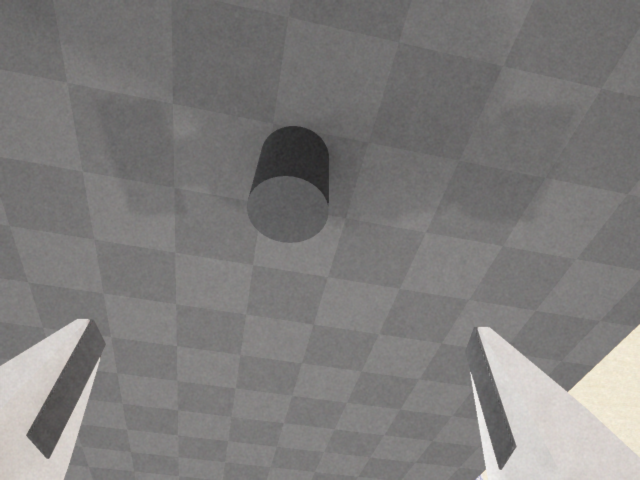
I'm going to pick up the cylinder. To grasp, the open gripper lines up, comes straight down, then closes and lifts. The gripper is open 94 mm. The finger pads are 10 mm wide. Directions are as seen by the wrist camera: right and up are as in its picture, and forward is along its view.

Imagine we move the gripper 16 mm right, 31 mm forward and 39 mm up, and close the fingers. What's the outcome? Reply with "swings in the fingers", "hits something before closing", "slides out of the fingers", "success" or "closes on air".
success

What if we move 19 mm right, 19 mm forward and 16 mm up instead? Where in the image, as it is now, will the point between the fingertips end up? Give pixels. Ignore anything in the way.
(352, 266)
